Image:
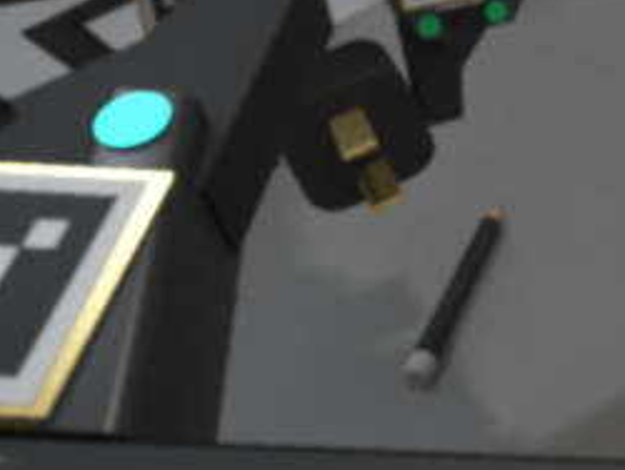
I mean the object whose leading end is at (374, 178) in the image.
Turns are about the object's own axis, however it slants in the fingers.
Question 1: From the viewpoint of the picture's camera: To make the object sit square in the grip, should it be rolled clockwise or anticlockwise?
clockwise
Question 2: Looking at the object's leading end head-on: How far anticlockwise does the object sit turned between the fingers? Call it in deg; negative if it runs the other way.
13
